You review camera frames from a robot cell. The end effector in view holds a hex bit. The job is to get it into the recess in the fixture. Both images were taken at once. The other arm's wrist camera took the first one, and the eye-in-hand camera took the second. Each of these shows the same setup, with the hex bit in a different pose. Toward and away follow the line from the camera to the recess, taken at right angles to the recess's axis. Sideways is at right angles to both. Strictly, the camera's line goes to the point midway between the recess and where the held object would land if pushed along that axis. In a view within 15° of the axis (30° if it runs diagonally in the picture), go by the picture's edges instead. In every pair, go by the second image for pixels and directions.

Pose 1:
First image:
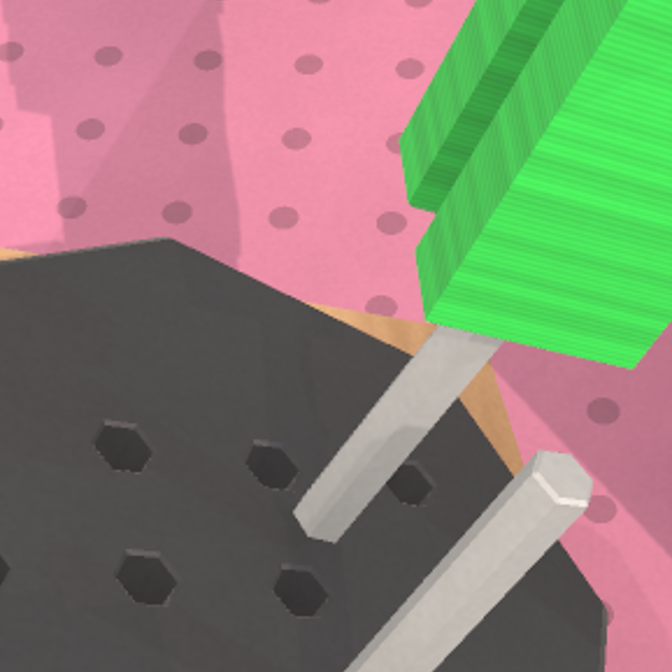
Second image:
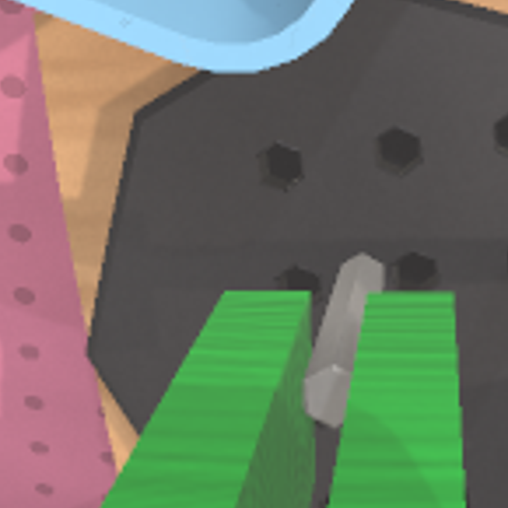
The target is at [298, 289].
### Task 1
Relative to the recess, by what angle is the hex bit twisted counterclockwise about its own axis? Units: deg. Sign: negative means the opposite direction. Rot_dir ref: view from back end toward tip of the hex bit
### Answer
-8

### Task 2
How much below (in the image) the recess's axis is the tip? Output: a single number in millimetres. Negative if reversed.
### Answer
-2.4
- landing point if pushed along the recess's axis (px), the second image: [364, 269]
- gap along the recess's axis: 2.7 mm

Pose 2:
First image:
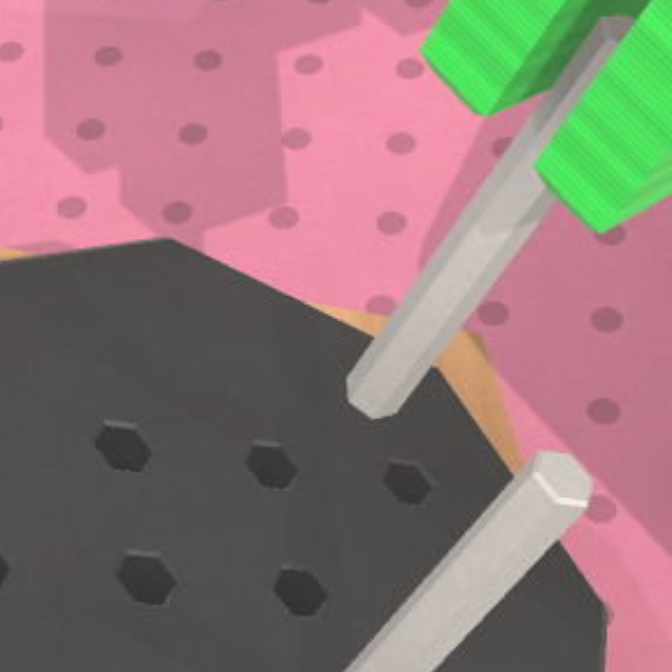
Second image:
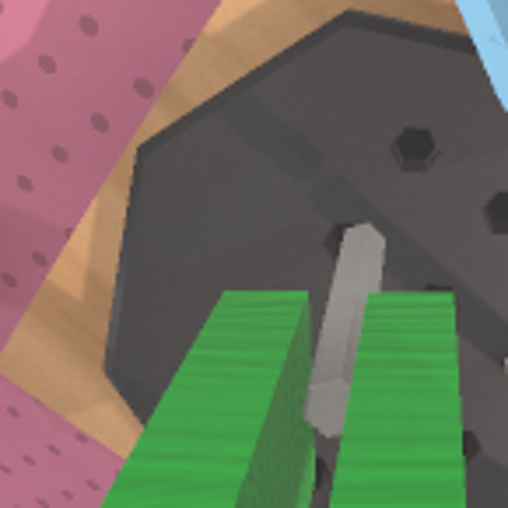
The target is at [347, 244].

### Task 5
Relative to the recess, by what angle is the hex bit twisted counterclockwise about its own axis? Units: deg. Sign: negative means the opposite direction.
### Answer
21

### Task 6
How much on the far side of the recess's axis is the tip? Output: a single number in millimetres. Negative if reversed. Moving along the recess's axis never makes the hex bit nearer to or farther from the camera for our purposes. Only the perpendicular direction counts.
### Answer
-3.6
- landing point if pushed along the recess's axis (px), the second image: [368, 219]
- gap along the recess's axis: 10.9 mm

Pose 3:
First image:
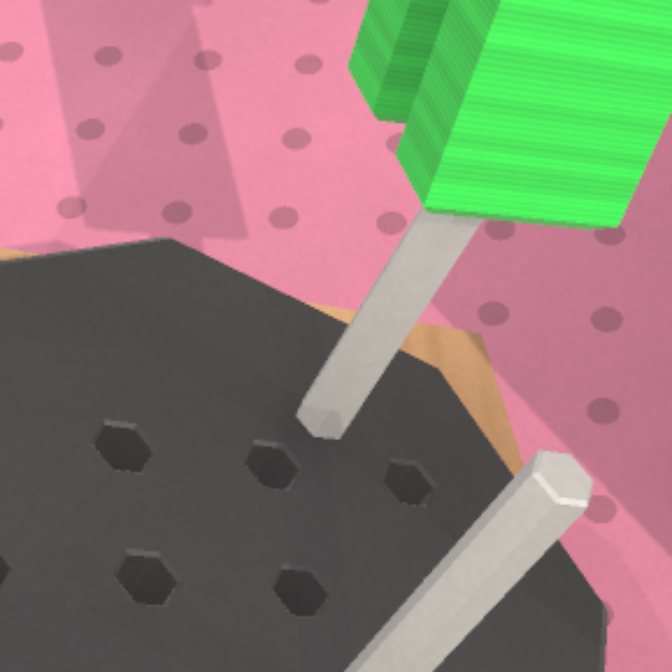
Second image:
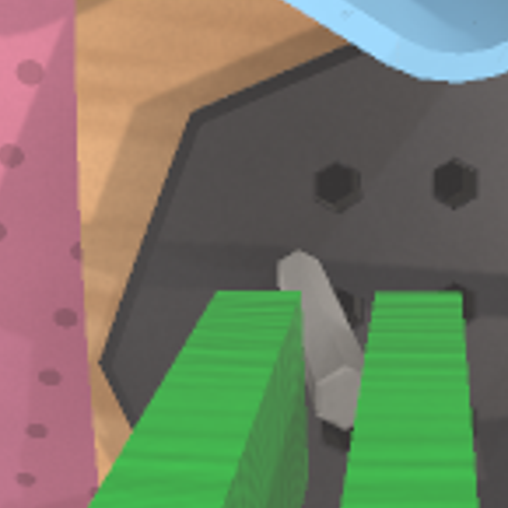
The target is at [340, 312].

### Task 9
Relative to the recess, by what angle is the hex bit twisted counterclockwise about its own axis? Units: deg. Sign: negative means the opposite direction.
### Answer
0

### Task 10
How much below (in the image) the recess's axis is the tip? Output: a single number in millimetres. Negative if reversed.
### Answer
-5.0
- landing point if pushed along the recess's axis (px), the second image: [297, 269]
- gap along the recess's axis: 1.4 mm

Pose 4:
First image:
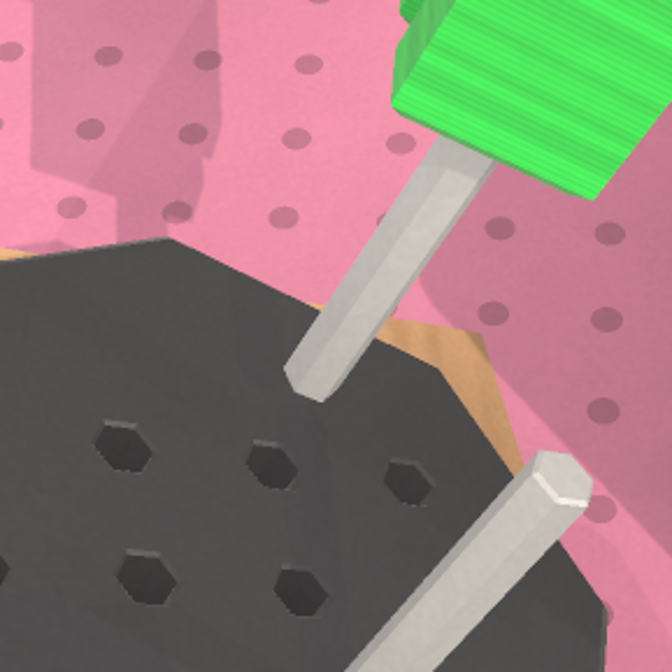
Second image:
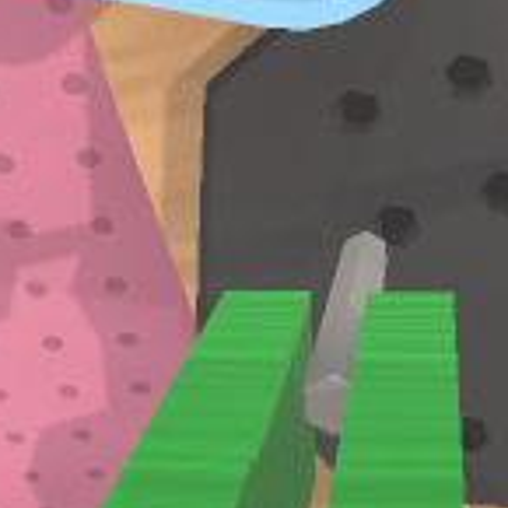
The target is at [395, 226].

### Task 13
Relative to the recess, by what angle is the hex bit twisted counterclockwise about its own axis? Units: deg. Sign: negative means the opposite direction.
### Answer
-18

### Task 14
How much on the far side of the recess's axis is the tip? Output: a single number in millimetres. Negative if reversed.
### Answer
1.3
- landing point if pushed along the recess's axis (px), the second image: [370, 232]
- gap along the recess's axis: 8.2 mm

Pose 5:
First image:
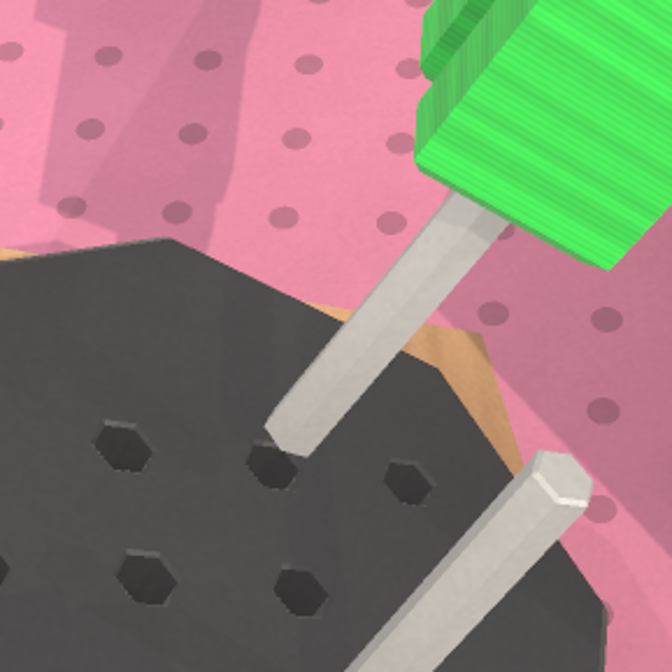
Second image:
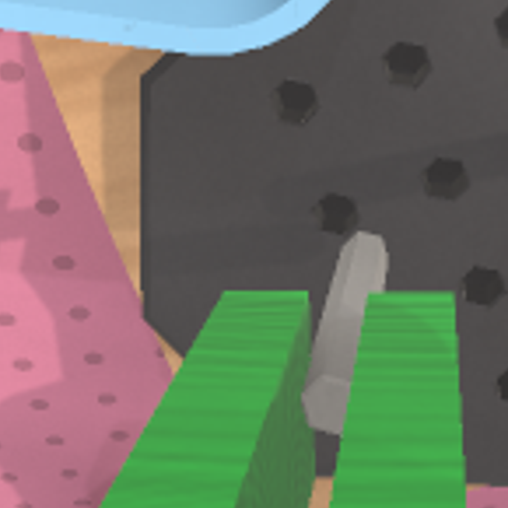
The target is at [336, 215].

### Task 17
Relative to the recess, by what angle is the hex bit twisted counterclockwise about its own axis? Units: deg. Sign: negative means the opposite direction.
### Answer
-4

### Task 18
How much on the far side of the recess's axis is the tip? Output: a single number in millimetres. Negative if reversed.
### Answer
1.2
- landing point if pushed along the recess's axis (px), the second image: [366, 228]
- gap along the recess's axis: 7.6 mm

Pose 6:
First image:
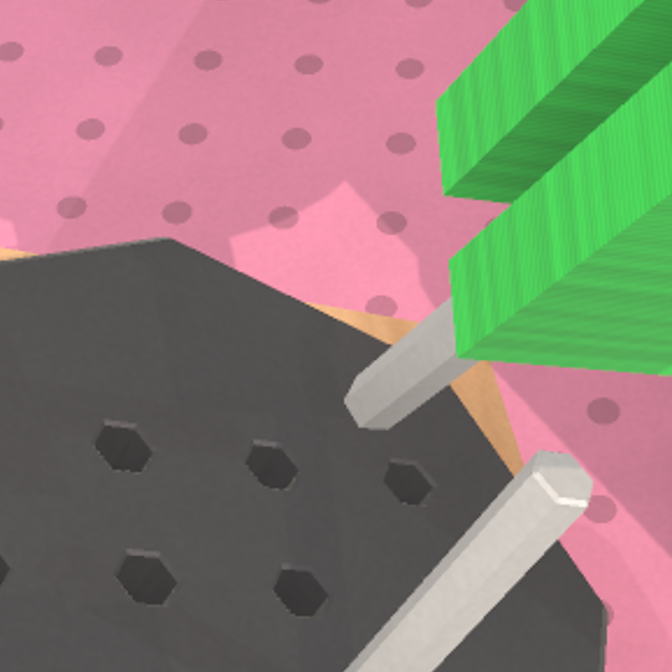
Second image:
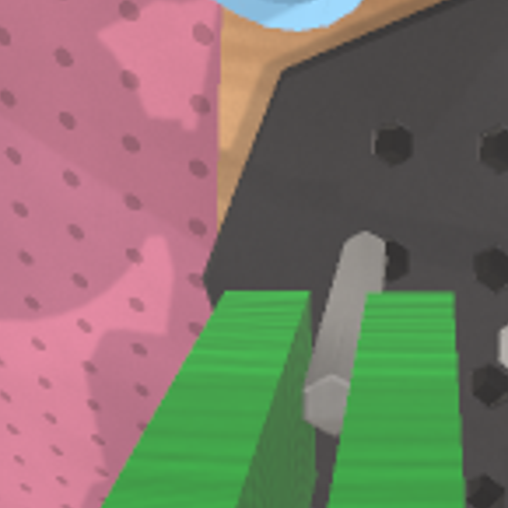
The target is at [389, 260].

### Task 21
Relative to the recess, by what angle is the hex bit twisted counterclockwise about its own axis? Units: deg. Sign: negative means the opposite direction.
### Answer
0

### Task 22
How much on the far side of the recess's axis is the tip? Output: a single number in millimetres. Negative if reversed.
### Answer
-3.2
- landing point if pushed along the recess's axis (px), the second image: [407, 238]
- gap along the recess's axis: 12.2 mm
